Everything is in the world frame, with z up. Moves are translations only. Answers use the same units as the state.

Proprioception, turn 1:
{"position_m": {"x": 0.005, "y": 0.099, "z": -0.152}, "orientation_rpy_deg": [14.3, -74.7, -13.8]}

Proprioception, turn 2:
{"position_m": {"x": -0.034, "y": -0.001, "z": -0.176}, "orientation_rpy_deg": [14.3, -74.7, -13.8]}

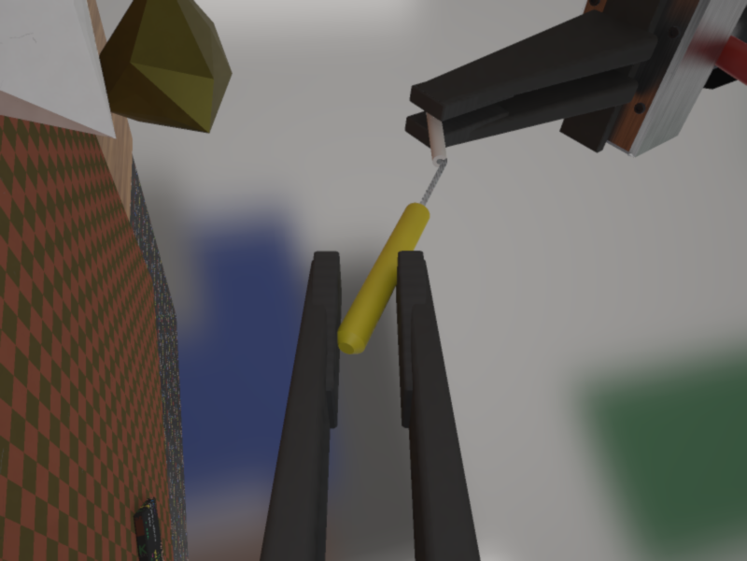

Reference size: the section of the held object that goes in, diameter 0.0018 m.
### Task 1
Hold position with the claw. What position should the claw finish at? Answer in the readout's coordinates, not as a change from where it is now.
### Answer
{"x": -0.034, "y": -0.001, "z": -0.176}
